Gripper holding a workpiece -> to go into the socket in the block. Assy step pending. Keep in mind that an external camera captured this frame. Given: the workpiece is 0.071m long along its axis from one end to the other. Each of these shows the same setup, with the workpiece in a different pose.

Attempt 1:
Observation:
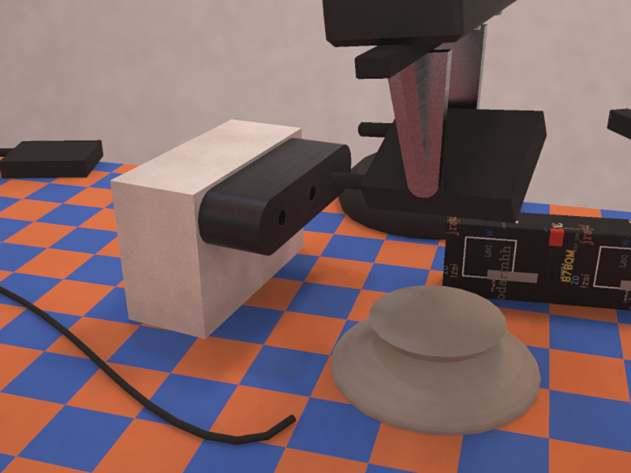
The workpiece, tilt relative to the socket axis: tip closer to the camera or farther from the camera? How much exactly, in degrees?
Farther, 8°

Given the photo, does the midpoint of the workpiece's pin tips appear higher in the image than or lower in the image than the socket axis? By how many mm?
Higher, 22.9 mm

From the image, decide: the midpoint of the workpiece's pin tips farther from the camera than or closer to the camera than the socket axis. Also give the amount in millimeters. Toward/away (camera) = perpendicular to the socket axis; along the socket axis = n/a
Closer, 3.5 mm

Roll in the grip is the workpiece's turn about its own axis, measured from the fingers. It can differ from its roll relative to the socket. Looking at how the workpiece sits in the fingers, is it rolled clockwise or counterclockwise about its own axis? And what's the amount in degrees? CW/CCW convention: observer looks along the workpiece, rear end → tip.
Counterclockwise, 27°

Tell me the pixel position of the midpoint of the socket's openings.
x=298, y=205

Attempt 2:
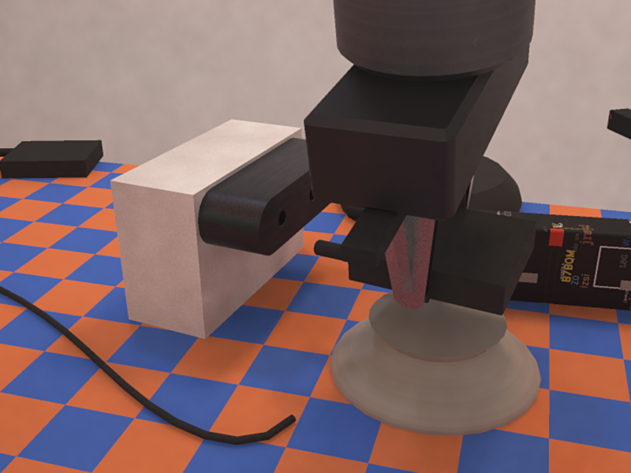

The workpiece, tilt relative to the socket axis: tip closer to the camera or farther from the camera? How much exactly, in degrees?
Farther, 3°

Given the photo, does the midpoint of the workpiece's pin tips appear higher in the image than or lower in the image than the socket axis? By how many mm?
Lower, 6.4 mm

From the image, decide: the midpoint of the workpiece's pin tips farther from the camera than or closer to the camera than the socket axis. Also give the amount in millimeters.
Closer, 10.5 mm

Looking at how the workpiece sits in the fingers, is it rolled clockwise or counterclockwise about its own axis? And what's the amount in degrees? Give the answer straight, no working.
Clockwise, 5°

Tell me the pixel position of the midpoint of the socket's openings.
x=298, y=205

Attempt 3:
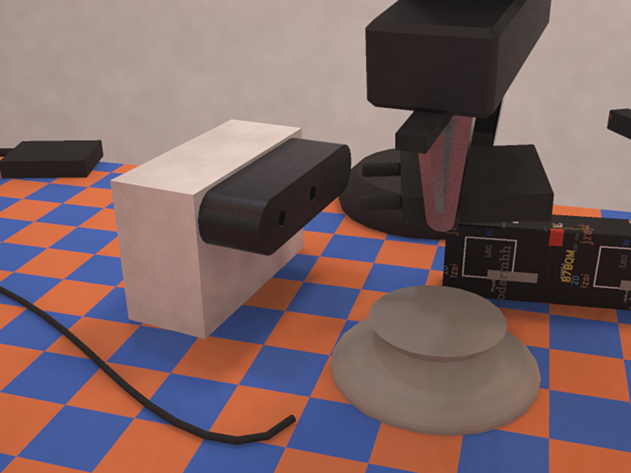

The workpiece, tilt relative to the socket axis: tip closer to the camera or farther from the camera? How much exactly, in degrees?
Closer, 16°

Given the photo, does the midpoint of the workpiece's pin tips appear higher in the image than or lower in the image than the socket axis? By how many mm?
Higher, 11.7 mm

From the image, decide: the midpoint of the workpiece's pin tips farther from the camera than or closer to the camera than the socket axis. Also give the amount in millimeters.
Farther, 7.6 mm

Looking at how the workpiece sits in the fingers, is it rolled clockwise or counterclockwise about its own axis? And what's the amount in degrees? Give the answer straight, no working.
0°

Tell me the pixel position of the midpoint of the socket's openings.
x=298, y=205

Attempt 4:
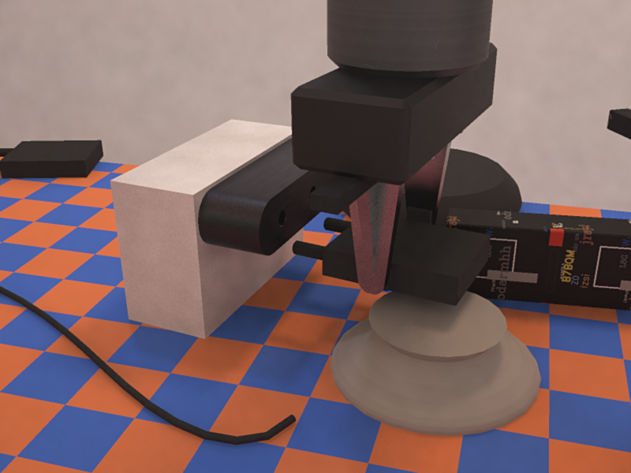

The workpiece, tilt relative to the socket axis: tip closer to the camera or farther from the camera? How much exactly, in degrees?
Farther, 3°

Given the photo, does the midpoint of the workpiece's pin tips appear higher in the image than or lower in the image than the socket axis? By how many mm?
Lower, 11.0 mm

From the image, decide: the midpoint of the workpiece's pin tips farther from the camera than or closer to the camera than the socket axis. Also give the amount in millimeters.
Farther, 16.1 mm

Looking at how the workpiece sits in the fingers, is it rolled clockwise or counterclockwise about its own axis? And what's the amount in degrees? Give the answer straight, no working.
Clockwise, 2°

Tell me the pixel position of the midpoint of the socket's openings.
x=298, y=205
